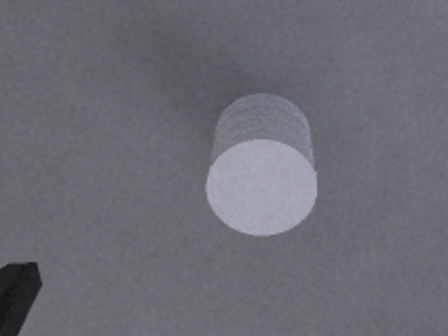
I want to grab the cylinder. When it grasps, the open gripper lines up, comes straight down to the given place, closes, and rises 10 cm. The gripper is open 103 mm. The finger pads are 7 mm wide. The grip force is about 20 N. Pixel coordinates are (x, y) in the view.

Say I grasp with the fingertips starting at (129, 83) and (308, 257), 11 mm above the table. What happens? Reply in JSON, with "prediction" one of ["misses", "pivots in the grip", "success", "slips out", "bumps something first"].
{"prediction": "slips out"}
